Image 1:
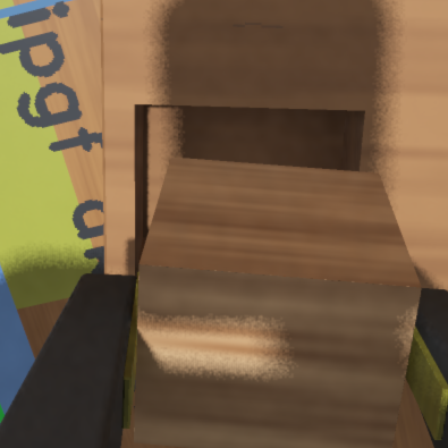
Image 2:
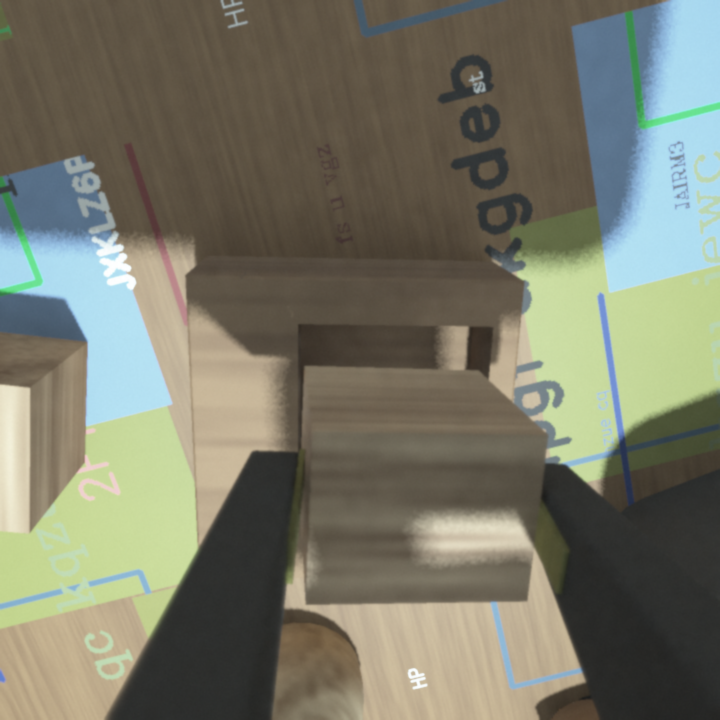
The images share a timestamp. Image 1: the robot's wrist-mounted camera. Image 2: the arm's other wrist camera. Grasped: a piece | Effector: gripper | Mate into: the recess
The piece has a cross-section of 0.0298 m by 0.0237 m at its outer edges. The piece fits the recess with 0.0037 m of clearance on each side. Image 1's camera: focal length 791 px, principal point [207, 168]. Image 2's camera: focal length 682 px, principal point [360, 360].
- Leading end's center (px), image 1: [267, 239]
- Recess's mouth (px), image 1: [245, 197]
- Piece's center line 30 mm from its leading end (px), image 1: [269, 358]
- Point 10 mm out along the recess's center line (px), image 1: [248, 220]
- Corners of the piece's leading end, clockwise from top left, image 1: [170, 156], [379, 173], [357, 316], [164, 299]
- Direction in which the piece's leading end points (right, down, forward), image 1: [0.06, -0.37, 0.93]
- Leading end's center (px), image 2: [388, 434]
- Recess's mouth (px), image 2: [393, 402]
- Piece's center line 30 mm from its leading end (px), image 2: [422, 513]
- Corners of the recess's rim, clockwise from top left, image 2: [298, 324], [493, 326], [480, 475], [297, 475]
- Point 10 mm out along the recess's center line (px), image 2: [398, 421]
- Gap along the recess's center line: 16.4 mm
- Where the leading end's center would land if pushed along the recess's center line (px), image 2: [380, 402]
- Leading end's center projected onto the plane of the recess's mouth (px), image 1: [260, 198]
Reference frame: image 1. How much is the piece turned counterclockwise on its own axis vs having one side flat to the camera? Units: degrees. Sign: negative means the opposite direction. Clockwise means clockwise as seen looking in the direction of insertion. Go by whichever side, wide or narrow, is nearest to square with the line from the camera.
-5.9
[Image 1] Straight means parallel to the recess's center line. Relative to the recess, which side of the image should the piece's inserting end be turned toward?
Left
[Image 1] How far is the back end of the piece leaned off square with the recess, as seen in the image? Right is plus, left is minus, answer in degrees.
-3.6°
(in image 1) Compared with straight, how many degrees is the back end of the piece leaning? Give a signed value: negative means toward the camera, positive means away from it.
+2.1°
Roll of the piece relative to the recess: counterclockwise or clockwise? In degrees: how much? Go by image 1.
Clockwise, 1.8 deg
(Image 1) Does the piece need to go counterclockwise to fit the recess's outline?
Yes
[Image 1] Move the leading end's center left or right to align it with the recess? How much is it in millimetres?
Left, 2.5 mm
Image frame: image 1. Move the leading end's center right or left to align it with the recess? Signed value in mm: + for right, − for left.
-2.5
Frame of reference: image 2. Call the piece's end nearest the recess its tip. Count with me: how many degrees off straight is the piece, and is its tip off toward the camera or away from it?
1.7 degrees, away from the camera.
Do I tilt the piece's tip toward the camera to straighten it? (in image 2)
Yes.
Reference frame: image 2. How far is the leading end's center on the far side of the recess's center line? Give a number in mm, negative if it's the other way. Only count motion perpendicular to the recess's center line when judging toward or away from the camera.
-0.9
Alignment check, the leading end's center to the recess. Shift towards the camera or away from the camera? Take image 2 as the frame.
Away
